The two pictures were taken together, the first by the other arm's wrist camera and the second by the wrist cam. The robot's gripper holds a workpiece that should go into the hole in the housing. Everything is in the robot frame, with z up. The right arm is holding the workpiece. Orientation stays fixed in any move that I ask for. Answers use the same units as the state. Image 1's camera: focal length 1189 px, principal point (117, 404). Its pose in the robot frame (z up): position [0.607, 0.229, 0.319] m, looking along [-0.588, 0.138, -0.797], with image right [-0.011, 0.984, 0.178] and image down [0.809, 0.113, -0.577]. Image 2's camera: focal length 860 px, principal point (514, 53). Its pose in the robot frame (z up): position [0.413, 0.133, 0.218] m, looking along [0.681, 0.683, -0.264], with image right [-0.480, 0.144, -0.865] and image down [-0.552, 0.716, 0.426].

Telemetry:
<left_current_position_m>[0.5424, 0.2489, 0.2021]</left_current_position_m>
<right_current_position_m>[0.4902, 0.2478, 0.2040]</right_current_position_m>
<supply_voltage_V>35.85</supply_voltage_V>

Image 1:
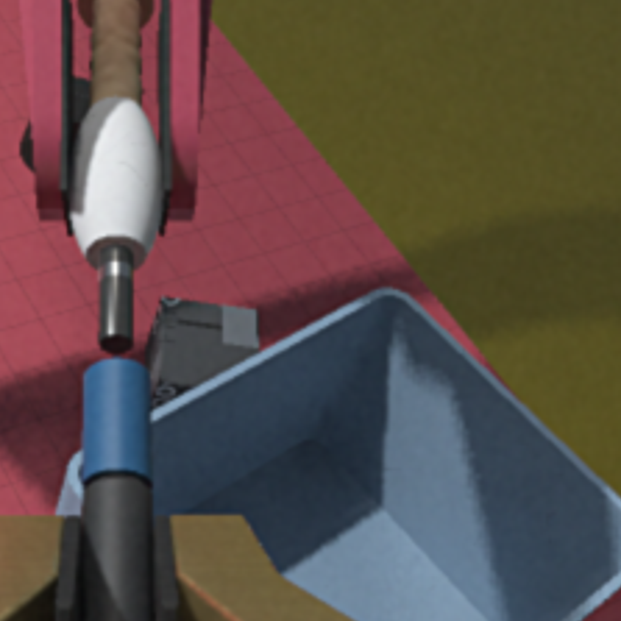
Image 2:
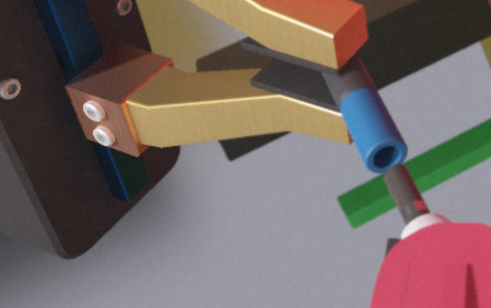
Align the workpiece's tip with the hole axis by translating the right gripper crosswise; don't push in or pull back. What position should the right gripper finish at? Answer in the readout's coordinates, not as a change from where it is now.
[0.4902, 0.2480, 0.2040]
